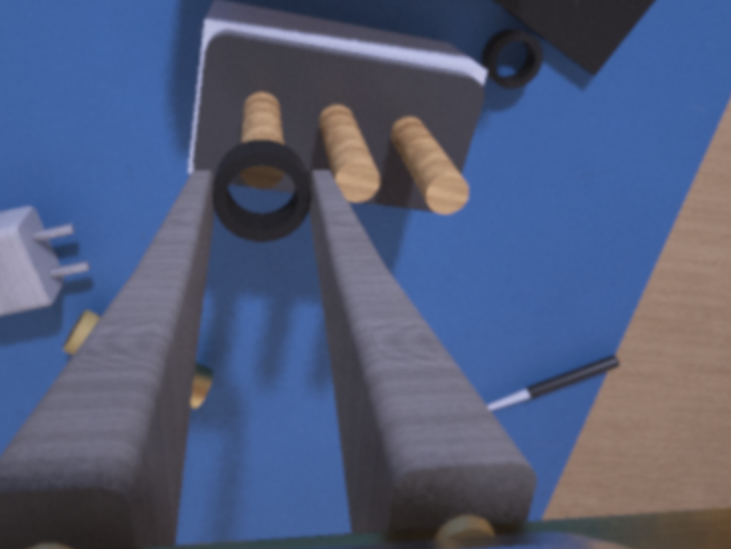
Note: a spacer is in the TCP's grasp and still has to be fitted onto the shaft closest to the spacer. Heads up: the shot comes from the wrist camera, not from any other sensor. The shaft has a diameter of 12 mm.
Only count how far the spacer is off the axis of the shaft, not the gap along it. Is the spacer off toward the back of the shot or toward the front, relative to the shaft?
Toward the back

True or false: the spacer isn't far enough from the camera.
False
